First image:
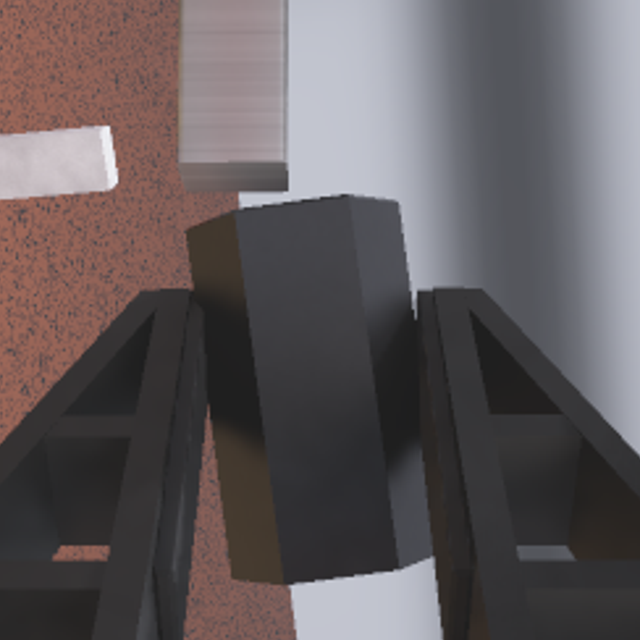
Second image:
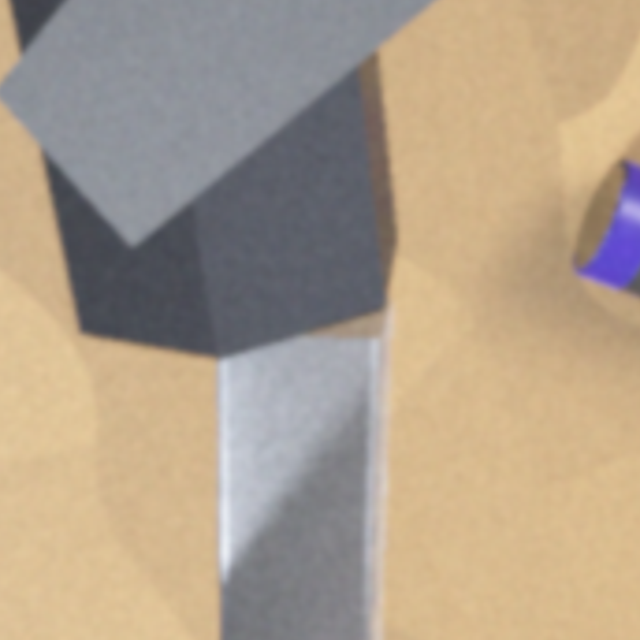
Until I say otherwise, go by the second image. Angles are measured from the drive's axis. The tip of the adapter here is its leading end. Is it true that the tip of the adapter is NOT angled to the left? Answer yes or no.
yes
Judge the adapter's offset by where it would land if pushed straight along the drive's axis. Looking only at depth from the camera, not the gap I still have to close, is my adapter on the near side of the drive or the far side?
It's on the near side.
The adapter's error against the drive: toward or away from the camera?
Toward
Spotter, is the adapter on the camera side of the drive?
Yes
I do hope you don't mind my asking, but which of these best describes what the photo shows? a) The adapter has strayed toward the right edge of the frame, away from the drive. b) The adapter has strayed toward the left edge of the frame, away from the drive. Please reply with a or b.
b
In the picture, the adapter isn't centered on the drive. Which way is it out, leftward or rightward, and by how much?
Leftward, 3.6 mm
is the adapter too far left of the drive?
yes
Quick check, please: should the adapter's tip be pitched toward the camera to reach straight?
Yes
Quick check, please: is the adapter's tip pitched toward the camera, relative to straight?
No
